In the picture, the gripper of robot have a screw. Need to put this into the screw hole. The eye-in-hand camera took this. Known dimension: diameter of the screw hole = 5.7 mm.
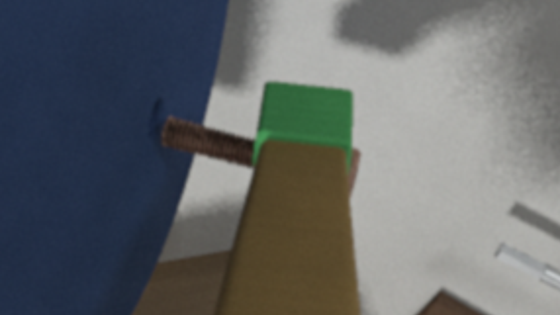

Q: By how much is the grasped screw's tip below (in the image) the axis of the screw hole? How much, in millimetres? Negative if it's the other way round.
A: 1.4
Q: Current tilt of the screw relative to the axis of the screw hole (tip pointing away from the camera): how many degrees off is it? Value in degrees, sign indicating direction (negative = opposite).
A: -1
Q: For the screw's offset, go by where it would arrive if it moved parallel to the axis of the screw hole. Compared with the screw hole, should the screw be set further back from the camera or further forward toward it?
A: Further forward
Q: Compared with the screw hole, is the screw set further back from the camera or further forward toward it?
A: Further back
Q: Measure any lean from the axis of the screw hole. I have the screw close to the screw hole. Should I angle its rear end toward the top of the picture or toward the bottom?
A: Top
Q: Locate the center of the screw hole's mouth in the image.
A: [156, 119]
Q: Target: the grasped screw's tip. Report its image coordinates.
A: [166, 131]
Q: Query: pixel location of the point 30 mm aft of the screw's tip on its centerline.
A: [352, 179]
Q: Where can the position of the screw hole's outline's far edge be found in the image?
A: [161, 120]
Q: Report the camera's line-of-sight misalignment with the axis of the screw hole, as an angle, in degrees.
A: 74 degrees
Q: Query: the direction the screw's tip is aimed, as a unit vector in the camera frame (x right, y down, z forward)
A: [-0.97, -0.23, 0.10]
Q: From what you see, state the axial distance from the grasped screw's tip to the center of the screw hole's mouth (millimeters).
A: 1.4 mm
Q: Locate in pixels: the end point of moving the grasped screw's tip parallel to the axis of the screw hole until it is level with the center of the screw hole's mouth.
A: [157, 129]
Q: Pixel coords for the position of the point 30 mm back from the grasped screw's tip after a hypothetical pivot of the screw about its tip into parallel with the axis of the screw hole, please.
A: [353, 173]
